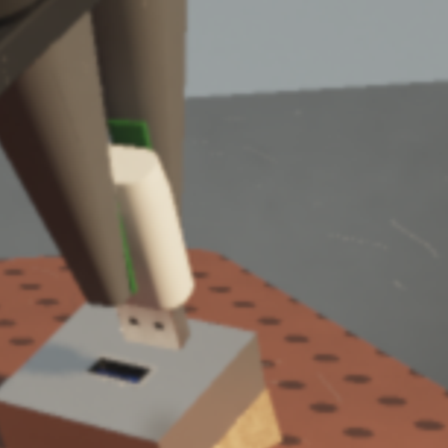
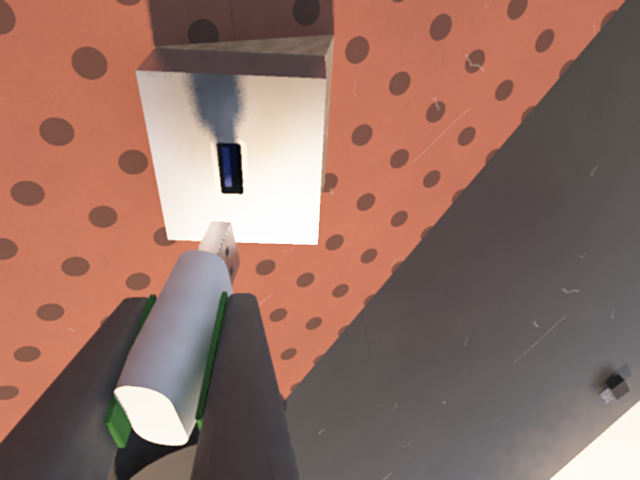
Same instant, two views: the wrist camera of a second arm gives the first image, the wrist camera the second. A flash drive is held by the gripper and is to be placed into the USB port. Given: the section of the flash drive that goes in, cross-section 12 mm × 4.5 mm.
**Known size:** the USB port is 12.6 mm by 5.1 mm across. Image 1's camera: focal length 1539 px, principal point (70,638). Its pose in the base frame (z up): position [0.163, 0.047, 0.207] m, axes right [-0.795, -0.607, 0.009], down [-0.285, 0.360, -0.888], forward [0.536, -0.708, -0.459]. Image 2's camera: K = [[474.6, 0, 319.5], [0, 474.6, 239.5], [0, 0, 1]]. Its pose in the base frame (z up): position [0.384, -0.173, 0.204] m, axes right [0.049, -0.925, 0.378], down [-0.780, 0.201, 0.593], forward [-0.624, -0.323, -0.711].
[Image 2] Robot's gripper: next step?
Swing the flash drive's rear end 7° to the right and 5° nearer to the camera, pivoting on its leading end. Turn it 5° clockwise, as seen from its rear end. Shift the flash drive 2.7 mm to the left and 11.3 mm nearer to the camera. Then push it straight in.
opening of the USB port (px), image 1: (119,370)
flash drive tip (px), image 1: (158,338)
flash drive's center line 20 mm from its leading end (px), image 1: (134,255)
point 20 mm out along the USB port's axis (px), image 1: (98,283)
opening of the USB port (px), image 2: (230,169)
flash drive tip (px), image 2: (226,242)
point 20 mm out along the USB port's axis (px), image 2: (215,225)
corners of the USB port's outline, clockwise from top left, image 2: (215,142), (241,143), (244,194), (220,194)
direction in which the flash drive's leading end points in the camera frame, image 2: [0.13, -0.66, 0.74]
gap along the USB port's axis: 10.4 mm
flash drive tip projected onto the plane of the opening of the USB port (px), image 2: (232,213)
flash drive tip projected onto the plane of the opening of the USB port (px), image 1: (167,383)
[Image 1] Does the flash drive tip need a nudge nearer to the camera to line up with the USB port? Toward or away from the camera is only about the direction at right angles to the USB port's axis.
no
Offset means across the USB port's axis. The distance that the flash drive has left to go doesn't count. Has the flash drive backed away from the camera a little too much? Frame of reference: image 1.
No
